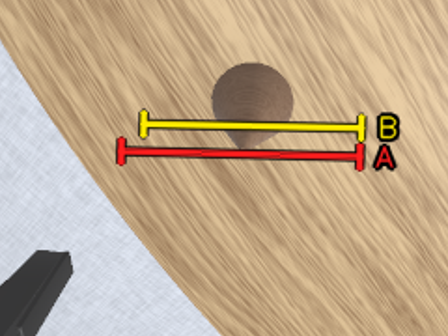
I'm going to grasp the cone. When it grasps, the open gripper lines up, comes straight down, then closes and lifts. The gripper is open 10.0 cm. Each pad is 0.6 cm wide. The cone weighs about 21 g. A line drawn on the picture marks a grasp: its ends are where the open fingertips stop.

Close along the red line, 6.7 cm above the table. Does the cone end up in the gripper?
No.
